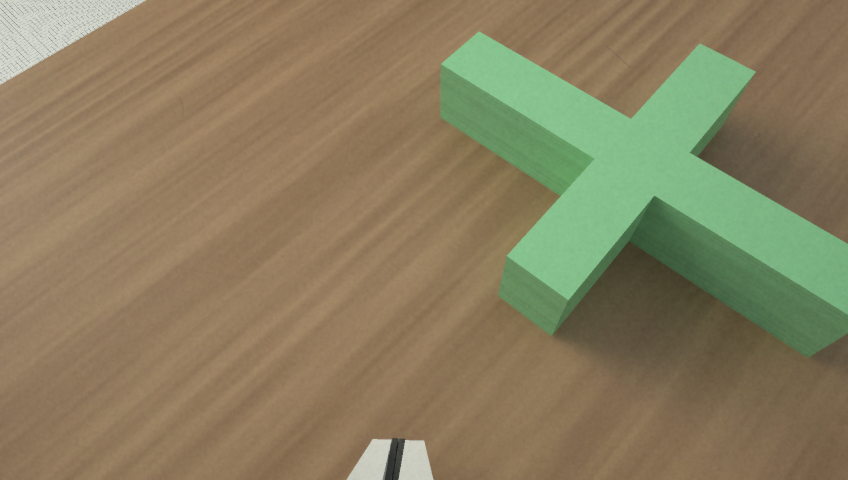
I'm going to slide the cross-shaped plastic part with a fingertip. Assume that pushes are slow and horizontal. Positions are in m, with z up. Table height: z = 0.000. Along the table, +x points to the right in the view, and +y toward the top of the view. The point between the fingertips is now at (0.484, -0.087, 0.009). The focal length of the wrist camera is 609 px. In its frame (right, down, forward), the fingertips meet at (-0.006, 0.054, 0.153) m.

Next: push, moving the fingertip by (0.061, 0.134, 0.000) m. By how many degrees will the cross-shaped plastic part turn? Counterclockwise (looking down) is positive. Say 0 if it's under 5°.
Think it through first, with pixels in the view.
The push goes from (398, 453) to (577, 63).
In the view, it goes mostly up.
The center of mass is at (629, 181). Projected to the push's height, it's at (626, 189).
The push's line passes left of the center of mass.
Pushing up, left of the center of mass, turns it clockwise.
Answer: -59

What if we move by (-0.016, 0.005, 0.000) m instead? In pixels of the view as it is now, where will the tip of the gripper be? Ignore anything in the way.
(337, 431)

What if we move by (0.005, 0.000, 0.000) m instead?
(420, 453)
